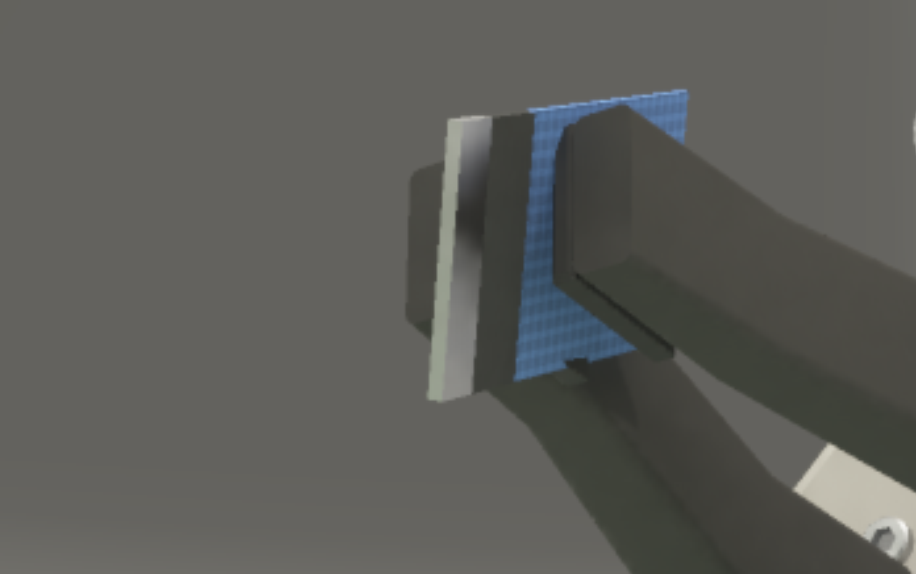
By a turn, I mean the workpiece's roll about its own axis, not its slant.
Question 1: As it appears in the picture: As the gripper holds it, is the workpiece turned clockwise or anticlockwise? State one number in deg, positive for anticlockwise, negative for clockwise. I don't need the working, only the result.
-23

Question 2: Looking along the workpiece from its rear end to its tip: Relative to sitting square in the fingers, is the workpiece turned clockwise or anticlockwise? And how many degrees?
anticlockwise, 23 deg

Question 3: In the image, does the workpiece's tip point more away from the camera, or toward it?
toward

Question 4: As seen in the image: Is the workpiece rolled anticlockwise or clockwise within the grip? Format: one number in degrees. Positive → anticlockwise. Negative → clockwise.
-23
